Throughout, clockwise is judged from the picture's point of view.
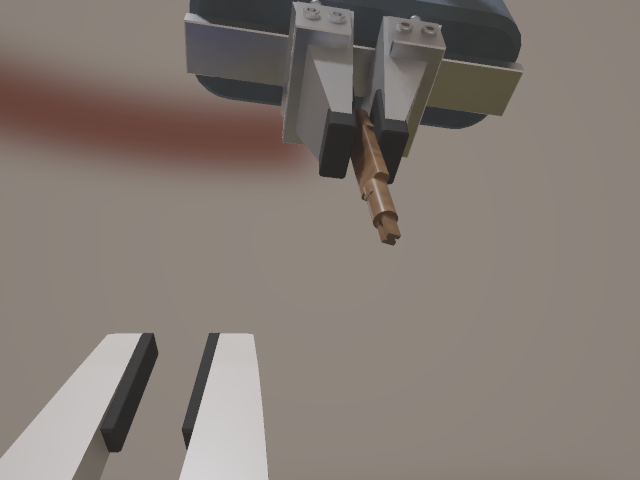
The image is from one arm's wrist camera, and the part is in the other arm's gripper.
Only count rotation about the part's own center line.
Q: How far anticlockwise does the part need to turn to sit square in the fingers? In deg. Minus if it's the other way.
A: 17

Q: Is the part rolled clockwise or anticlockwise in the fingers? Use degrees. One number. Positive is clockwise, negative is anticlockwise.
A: 17
